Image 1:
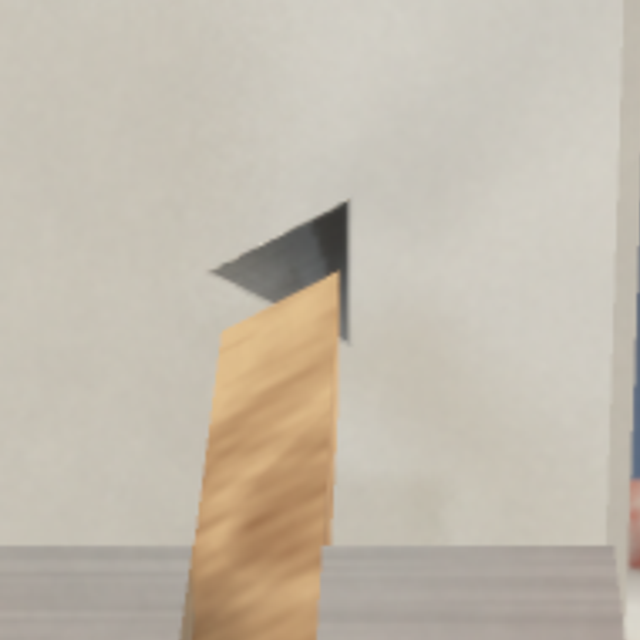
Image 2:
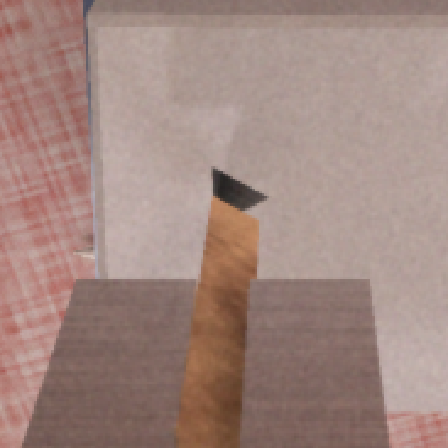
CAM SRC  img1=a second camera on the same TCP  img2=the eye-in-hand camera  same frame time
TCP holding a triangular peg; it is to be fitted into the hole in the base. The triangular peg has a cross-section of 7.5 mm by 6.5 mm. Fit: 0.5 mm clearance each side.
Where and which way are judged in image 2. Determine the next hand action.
It's lined up and straight, so slide it straight in.
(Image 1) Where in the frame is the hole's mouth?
(302,273)
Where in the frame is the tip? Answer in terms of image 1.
(299,331)
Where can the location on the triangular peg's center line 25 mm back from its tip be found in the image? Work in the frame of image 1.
(279,589)
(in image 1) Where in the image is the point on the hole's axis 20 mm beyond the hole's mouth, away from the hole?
(288,457)
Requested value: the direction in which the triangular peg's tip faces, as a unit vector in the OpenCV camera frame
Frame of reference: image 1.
[-0.02, -0.37, 0.93]
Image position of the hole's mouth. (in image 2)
(231,197)
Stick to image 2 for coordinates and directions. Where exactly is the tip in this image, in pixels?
(228,220)
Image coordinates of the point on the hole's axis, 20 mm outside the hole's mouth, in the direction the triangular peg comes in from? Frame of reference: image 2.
(224,262)
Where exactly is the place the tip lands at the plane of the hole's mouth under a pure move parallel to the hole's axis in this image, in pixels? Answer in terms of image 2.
(230,199)
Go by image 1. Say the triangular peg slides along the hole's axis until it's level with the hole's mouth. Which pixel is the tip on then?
(304,269)
